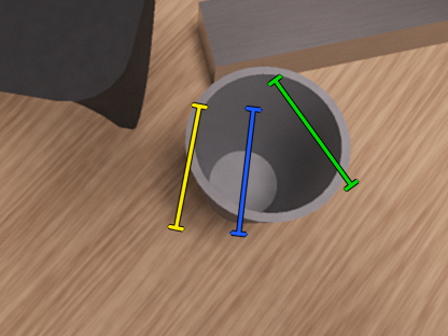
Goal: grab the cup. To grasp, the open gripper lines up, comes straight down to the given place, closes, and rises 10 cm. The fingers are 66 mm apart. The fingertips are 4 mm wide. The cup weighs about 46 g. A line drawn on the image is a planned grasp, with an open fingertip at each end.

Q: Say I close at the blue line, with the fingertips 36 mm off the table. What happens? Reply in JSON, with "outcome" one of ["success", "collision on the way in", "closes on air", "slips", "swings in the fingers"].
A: {"outcome": "collision on the way in"}
